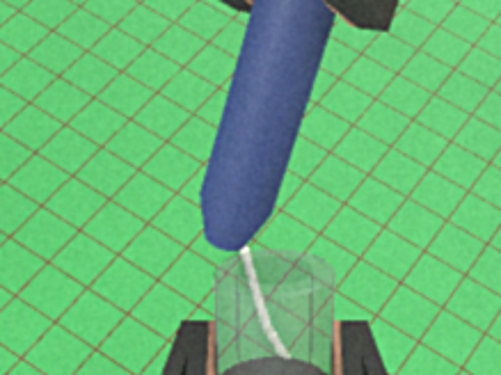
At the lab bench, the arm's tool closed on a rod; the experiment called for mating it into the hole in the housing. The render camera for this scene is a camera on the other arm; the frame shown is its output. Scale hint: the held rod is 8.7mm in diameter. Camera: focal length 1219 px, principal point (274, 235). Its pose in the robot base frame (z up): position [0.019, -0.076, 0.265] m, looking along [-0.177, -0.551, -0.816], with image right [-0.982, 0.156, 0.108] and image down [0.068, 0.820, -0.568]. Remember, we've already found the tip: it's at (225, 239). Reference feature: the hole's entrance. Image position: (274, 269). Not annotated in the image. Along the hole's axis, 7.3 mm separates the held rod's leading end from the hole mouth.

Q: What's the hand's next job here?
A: Swing the rod's rear end 15.4 deg to the left and 10.7 deg away from the viewer, pivoting on its tip. Shift the rod 6.0 mm to the right and 8.0 mm away from the viewer. Then guide it straight in.
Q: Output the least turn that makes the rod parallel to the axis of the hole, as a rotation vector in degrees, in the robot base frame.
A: [13, 11, 8]
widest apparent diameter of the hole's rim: 76 px
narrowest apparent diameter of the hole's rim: 29 px
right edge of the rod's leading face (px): (245, 244)
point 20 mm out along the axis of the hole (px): (274, 115)
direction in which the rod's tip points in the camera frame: [-0.27, 0.82, 0.50]
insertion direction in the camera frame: [0.00, 0.93, 0.36]
